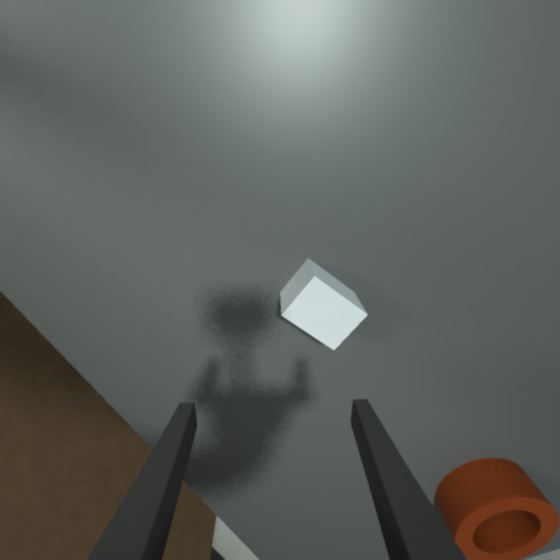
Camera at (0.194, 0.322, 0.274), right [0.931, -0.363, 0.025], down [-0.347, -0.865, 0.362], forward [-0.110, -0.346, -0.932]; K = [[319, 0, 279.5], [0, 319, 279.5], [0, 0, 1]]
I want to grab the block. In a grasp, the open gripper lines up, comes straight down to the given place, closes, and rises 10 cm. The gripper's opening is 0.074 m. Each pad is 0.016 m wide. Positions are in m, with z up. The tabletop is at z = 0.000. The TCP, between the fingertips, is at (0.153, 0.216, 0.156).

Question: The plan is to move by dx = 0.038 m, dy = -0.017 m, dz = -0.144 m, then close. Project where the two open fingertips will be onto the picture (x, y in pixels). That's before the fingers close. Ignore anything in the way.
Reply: (277, 293) and (360, 292)

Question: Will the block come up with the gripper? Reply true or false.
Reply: true

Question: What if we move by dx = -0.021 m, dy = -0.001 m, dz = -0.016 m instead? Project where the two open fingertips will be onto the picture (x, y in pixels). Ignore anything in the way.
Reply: (167, 404) and (307, 402)

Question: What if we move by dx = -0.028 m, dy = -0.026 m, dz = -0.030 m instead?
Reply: (185, 420) and (308, 417)
